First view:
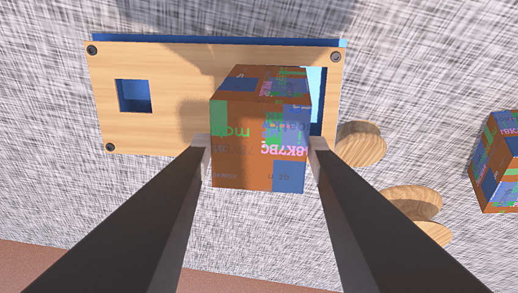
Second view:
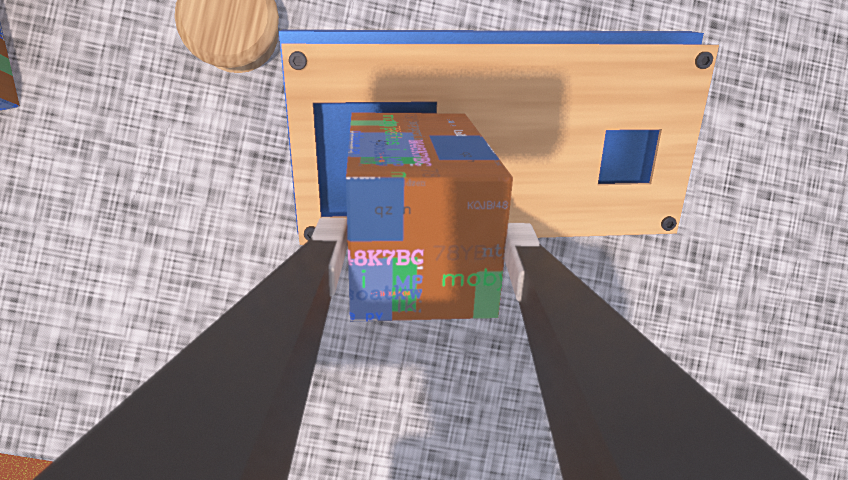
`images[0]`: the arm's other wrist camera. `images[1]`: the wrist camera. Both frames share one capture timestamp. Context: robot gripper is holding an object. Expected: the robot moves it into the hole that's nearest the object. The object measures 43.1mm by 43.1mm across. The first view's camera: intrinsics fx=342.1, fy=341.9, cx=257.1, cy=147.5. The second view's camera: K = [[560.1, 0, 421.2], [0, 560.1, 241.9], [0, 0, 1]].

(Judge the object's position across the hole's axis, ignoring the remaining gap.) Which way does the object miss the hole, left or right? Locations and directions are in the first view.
left

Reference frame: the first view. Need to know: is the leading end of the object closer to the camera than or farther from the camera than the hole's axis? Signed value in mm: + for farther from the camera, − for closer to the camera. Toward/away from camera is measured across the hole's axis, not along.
-1.0

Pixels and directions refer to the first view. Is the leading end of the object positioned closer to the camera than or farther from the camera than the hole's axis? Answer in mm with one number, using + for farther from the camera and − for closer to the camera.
-1.0

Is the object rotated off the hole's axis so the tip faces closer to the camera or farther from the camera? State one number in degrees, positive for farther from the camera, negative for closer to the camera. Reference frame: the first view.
0
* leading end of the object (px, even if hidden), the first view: (269, 99)
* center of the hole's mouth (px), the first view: (287, 102)
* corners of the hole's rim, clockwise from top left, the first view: (251, 64), (327, 67), (321, 137), (251, 134)
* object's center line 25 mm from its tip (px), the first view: (266, 111)
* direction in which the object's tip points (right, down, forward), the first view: [0.09, -0.42, 0.90]
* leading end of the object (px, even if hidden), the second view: (407, 167)
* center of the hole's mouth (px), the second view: (376, 162)
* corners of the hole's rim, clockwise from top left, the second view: (312, 102), (437, 101), (434, 215), (320, 218)
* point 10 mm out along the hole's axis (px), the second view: (377, 170)
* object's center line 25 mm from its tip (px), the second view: (412, 188)
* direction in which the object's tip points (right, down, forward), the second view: [-0.09, -0.42, 0.90]
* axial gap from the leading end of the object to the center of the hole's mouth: 1.0 mm
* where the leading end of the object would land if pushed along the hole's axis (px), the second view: (407, 166)
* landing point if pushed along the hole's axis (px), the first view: (269, 98)

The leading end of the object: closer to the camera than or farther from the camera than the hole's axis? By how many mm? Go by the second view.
3.6 mm farther

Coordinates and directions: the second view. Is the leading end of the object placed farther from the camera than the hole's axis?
yes
